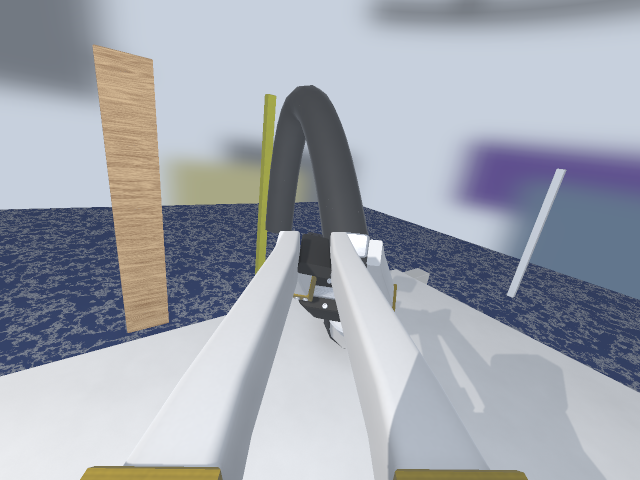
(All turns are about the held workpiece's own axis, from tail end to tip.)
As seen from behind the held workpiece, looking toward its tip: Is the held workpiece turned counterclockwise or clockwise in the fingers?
clockwise
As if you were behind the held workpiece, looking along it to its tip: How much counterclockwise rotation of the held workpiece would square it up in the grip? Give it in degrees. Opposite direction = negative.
11
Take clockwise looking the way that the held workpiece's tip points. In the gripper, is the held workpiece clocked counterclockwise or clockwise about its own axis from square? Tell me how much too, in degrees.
clockwise, 11°
